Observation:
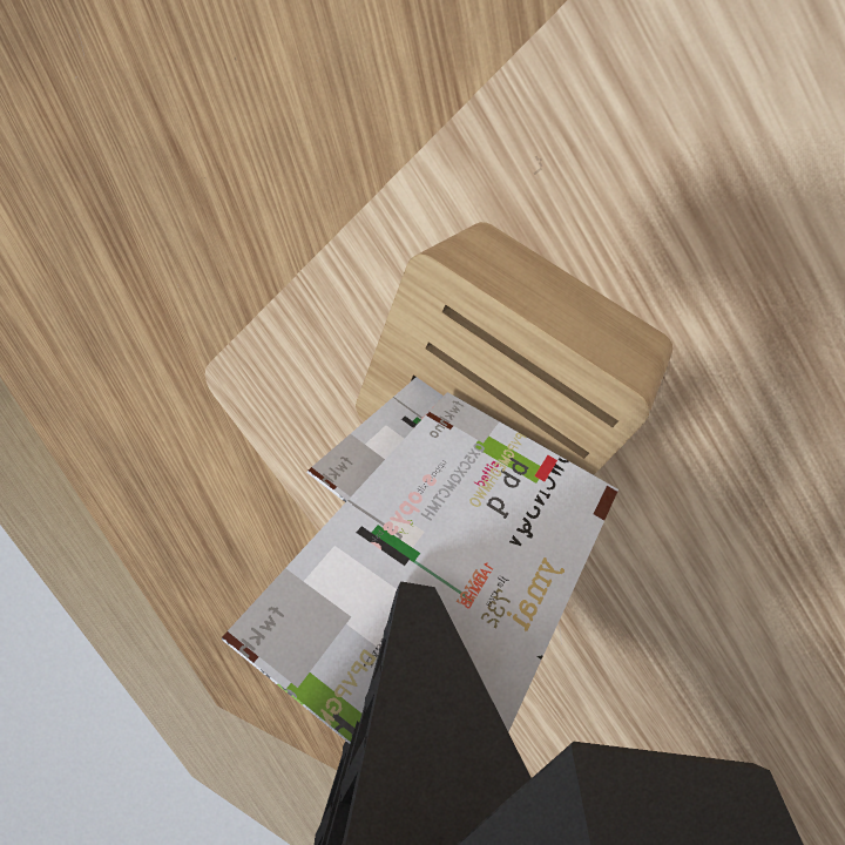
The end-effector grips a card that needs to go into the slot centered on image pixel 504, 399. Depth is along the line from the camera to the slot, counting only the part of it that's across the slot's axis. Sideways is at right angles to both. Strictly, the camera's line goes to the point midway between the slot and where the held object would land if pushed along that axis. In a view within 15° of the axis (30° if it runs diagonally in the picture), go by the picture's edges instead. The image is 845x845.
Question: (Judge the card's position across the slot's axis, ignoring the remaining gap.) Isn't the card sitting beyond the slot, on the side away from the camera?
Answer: Yes

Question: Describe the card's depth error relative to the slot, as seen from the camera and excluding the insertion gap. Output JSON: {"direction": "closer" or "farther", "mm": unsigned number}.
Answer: {"direction": "farther", "mm": 2.0}

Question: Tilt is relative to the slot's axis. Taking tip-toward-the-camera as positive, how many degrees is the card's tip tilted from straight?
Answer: 8 degrees

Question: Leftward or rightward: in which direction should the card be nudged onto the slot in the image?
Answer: Leftward

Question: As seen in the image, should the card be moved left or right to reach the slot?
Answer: Left

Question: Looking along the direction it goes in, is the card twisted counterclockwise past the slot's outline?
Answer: Yes.

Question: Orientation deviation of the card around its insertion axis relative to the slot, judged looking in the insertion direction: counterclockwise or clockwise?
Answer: counterclockwise
